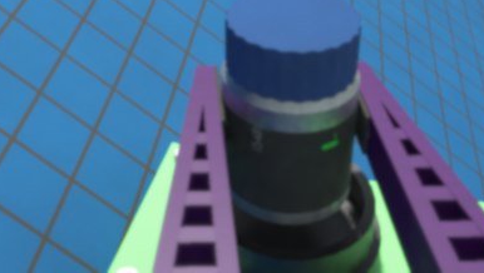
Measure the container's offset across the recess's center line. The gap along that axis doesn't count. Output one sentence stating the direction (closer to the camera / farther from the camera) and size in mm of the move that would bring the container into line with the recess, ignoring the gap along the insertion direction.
Move it 2 mm closer to the camera.

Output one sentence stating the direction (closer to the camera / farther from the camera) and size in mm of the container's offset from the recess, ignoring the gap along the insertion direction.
The container is 2 mm farther from the camera.

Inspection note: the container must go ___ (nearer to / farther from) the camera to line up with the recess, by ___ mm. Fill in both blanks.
Nearer to, 2 mm
